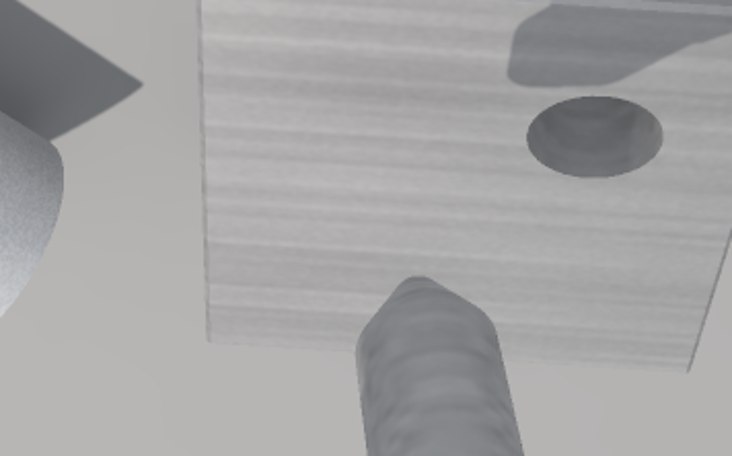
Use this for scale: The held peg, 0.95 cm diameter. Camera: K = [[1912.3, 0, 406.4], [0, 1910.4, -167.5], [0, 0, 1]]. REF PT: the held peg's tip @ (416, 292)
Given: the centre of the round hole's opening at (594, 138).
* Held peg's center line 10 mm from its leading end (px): (435, 397)
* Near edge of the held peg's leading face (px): (415, 276)
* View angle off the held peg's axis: 41 degrees
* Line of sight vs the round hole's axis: 53 degrees
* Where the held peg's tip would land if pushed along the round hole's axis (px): (423, 109)

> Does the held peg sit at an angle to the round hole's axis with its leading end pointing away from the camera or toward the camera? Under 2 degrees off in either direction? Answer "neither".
Away

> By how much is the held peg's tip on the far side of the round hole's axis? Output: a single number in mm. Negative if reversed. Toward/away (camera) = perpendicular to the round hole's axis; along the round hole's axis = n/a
-3.4

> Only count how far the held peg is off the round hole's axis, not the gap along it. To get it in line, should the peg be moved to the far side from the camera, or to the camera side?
To the far side from the camera, 3.4 mm.

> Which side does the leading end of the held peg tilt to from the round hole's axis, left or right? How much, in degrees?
Left, 9 degrees

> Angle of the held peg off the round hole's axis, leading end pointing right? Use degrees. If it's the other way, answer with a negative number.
-9
